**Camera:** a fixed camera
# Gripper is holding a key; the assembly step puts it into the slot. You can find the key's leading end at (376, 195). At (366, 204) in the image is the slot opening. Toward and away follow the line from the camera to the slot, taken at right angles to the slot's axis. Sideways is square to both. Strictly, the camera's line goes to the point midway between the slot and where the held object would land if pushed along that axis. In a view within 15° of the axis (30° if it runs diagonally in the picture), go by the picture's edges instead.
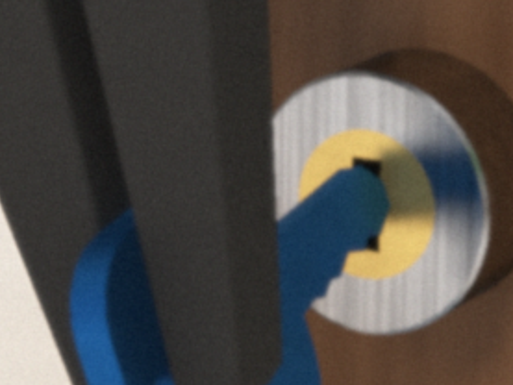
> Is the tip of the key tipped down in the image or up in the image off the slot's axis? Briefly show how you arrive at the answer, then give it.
Tip at (376, 195)
30 mm back along its center line: (216, 336)
If it were straight, that would be at (203, 277)
The difference has a component of 59.1 px down in the image
At about 12.15 px/mm, that's 59.1 / 12.15 = 4.9 mm
Its tail end leans asin(4.9 / 30) = 9° that way, so its tip points up in the image
So: up

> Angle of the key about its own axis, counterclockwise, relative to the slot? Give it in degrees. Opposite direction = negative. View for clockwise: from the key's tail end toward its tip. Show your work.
Across its tip, its midline runs from (372, 183) to (380, 207)
Matched to the slot, that would run from (375, 183) to (377, 207)
So it's rolled about 14° counterclockwise
So: 14

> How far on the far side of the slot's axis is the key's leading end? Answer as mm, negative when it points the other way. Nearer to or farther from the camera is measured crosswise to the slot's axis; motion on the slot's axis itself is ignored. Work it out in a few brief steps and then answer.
Tip at (376, 195), slot at (366, 204)
Gap along the axis ≈ 0.4 mm
Pushed straight in, it lands at (378, 194)
Its miss has a component of 15.3 px toward the camera
Scale that way ≈ 9.49 px/mm
Offset = 15.3 / 9.49 = 1.6 mm
So: -1.6

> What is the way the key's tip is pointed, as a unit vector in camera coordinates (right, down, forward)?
[0.33, -0.30, 0.90]

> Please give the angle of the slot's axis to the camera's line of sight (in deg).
32°

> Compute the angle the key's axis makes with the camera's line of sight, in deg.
35°

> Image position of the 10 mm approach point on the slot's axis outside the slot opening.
(312, 230)
